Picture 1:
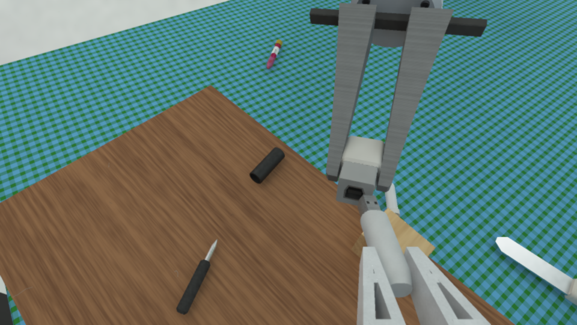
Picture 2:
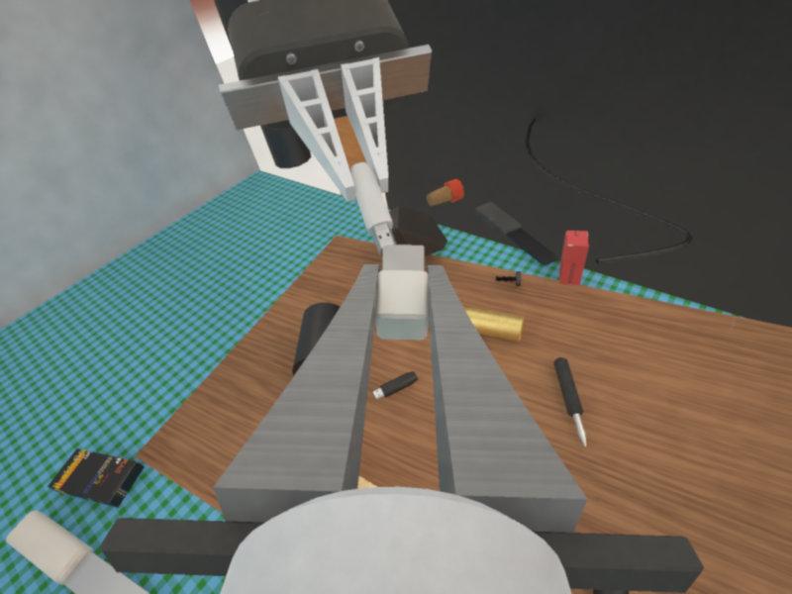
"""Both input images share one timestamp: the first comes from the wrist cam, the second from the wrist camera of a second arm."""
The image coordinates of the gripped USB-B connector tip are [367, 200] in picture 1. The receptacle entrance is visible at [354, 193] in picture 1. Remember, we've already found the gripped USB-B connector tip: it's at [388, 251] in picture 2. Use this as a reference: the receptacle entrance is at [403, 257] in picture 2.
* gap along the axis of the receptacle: 3 mm
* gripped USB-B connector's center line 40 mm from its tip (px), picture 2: [363, 180]

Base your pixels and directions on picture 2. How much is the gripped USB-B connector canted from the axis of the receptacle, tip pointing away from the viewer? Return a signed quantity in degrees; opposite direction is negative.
8

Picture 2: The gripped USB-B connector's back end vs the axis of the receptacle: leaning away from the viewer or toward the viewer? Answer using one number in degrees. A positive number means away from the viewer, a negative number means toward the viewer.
-8
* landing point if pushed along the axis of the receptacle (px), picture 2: [388, 256]
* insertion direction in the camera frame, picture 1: [0.32, -0.62, 0.71]

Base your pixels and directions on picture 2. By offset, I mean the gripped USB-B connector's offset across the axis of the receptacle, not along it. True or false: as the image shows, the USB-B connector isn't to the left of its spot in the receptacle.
False
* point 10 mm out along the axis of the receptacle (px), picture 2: [403, 239]

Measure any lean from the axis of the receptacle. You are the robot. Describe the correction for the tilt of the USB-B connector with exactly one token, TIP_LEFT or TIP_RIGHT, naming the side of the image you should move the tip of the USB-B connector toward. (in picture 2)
TIP_LEFT

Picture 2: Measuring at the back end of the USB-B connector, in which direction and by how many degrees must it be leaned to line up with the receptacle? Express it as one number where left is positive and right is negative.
-19°
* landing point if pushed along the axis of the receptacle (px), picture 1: [368, 196]
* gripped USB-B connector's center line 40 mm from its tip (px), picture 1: [392, 271]
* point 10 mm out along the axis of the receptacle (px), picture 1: [350, 208]
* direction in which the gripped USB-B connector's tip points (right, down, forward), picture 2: [0.30, 0.87, -0.39]
